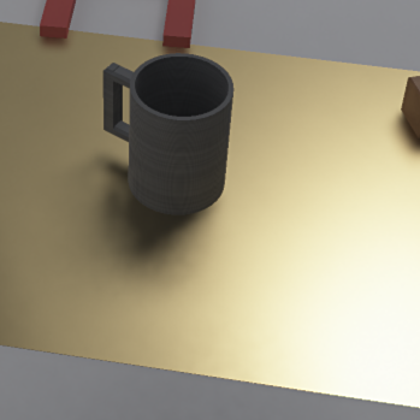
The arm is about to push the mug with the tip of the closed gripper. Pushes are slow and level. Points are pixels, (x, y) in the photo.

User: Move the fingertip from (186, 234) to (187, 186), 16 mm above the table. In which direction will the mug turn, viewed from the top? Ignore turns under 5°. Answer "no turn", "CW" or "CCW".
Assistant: CCW

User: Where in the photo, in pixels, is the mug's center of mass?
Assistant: (171, 137)

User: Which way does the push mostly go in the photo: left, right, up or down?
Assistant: up
